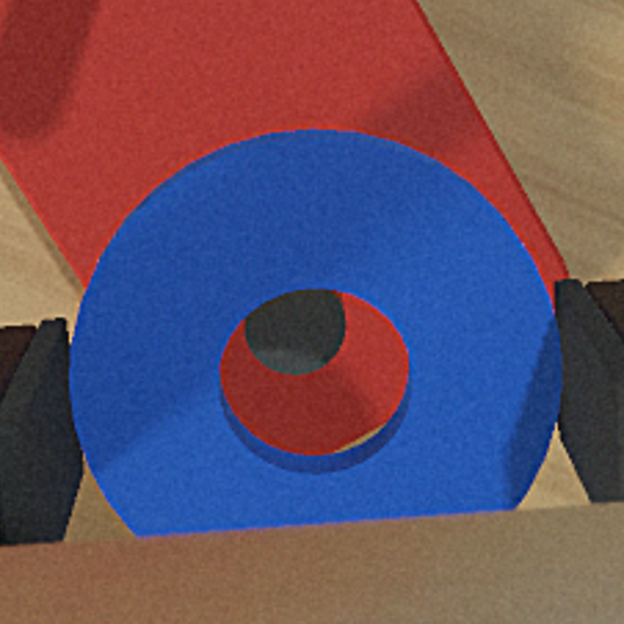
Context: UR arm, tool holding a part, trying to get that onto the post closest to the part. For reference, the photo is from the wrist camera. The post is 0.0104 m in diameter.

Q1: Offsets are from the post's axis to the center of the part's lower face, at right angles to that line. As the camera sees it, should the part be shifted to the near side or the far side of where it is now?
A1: the far side

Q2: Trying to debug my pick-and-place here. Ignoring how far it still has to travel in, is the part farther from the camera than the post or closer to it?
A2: Closer

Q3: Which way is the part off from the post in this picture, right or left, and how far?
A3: Right, 1.6 mm

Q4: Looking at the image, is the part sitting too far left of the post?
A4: No

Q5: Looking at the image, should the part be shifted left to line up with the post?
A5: Yes
